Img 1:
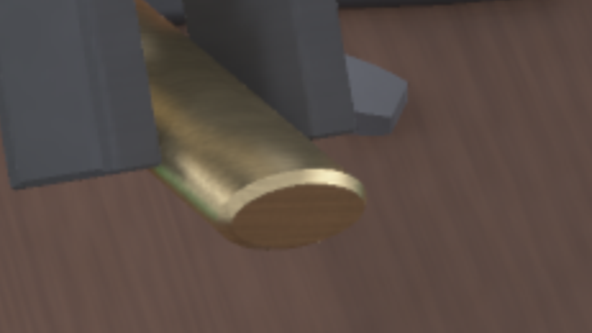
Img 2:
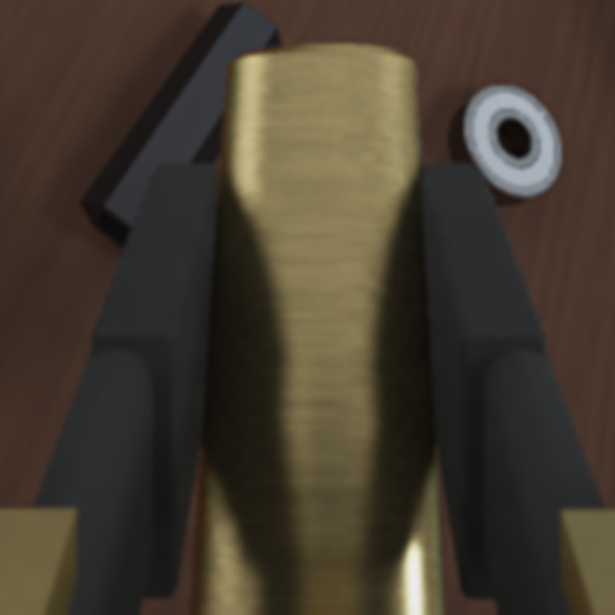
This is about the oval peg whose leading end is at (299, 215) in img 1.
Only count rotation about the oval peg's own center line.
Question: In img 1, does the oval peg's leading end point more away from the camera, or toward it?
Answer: Toward
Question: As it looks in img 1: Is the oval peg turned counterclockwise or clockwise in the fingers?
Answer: Clockwise
